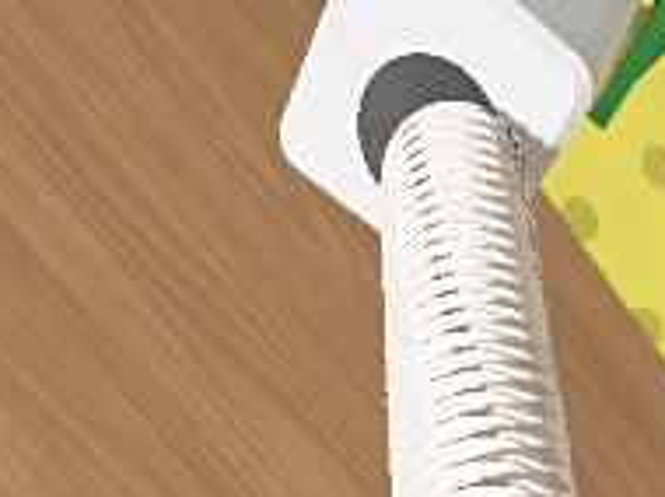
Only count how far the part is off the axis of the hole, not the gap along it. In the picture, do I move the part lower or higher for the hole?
Move it higher in the picture.

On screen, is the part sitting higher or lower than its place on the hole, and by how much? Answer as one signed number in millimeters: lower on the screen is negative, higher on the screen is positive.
-2.5 mm

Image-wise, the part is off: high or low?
Low

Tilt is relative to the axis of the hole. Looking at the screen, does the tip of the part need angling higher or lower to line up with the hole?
Lower

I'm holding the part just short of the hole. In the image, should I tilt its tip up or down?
Down

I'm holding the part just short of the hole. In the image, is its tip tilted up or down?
Up

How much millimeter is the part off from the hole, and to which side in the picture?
4.2 mm to the right

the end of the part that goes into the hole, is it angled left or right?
left

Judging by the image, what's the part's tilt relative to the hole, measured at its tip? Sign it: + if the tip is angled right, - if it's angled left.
-19.4°
